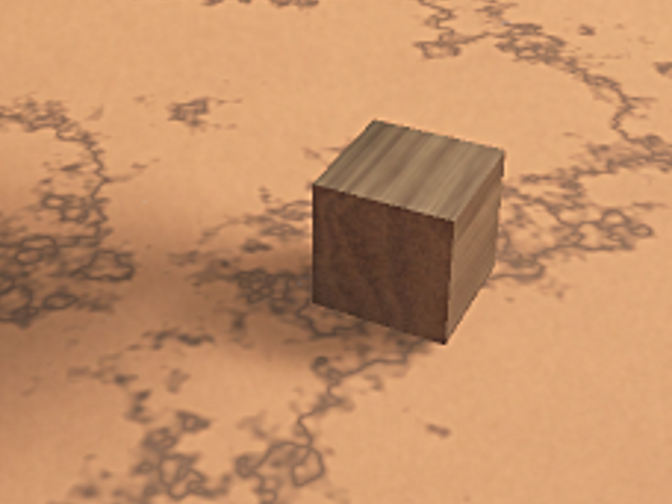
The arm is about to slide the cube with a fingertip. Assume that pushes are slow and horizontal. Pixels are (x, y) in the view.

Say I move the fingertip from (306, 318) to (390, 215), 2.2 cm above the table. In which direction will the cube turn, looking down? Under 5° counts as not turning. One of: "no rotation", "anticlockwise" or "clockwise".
no rotation
